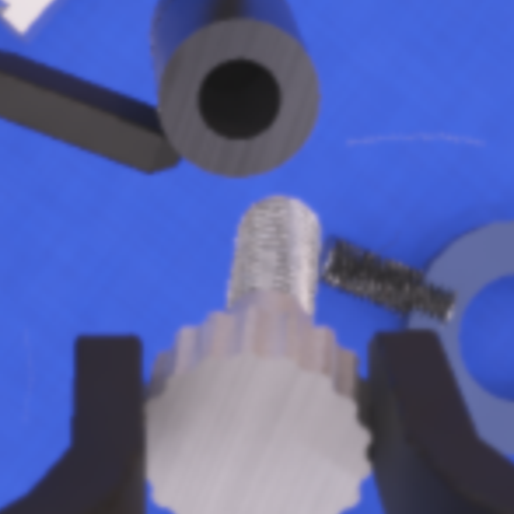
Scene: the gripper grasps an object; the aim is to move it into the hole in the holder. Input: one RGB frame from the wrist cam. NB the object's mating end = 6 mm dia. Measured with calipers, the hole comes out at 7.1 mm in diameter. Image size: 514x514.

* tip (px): x=279, y=230
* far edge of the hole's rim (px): x=249, y=139
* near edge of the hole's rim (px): x=228, y=59
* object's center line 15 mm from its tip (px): x=266, y=339
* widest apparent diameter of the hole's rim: 85 px
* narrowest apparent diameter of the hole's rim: 81 px
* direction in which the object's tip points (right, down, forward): [0.10, -0.52, 0.85]
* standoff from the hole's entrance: 29.0 mm
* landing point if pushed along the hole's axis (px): x=249, y=121
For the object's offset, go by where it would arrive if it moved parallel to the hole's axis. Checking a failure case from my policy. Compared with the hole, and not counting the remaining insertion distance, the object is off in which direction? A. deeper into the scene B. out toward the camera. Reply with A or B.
A
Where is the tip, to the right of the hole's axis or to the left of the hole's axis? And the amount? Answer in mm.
0.4 mm right
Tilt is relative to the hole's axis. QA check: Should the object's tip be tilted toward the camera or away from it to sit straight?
The tip should be tilted 8° away from the camera.
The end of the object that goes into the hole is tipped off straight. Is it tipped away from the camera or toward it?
toward
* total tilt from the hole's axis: 13°
